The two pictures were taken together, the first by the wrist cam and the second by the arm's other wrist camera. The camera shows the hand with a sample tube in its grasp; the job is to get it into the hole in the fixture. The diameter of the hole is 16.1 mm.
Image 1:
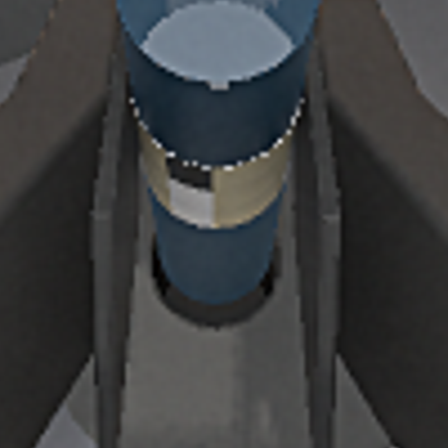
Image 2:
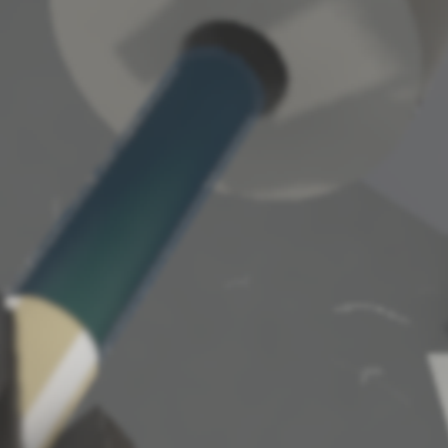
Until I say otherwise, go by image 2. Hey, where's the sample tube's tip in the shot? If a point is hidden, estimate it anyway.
(218, 85)
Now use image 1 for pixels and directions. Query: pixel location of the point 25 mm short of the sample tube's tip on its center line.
(215, 210)
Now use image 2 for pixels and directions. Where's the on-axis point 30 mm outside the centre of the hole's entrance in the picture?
(145, 200)
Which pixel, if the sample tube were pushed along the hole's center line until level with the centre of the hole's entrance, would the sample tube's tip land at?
(226, 73)
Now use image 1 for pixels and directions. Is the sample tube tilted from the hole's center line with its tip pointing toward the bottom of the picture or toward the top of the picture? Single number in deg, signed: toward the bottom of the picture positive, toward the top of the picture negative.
0
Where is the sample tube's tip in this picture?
(215, 247)
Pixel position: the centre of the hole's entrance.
(215, 260)
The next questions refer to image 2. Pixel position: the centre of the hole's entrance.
(232, 70)
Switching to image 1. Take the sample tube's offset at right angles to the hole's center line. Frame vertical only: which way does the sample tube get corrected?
Toward the bottom
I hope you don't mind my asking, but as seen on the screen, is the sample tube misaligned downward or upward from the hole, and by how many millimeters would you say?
Upward, 1.2 mm
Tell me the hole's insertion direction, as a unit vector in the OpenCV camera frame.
[-0.01, 0.37, 0.93]
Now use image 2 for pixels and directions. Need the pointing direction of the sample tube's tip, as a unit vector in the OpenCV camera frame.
[0.48, -0.62, 0.62]
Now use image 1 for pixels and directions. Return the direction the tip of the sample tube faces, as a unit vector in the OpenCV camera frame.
[-0.01, 0.37, 0.93]
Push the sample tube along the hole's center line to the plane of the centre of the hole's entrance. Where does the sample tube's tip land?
(215, 251)
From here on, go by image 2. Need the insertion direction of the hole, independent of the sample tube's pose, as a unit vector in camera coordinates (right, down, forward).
[0.48, -0.62, 0.62]
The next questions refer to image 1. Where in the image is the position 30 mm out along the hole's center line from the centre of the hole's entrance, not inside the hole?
(215, 217)
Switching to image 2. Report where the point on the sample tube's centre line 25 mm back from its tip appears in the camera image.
(145, 193)
